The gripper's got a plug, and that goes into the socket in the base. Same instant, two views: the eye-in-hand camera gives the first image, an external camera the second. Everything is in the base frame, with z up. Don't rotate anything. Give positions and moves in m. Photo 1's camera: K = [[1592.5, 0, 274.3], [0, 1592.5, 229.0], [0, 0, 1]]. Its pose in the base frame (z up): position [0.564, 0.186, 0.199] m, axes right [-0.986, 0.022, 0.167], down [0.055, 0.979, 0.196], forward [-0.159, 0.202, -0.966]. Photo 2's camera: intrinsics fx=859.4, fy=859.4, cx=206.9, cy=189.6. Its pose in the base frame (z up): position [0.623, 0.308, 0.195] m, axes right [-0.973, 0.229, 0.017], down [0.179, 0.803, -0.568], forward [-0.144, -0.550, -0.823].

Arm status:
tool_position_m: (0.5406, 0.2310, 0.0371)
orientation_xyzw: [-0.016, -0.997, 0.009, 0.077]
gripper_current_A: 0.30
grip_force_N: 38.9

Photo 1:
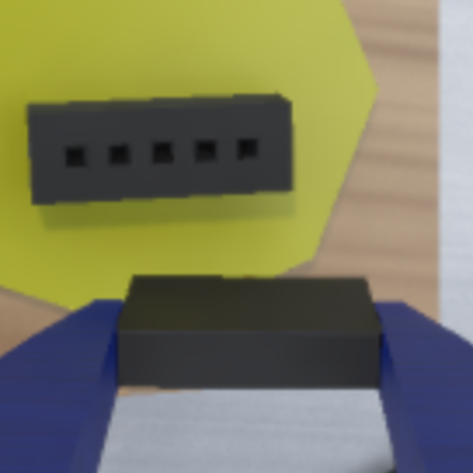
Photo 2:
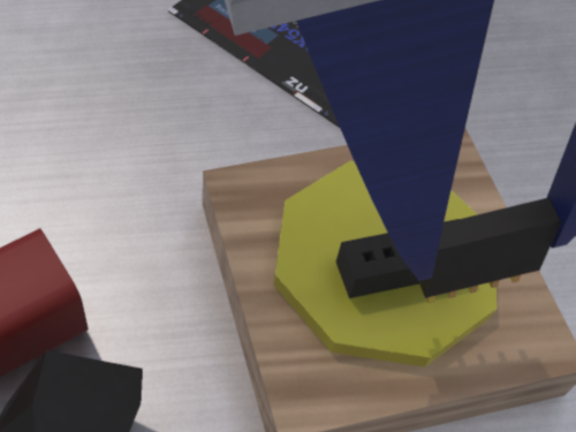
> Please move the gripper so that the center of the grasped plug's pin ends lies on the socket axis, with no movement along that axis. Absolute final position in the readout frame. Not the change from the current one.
(0.5500, 0.2156, 0.0371)
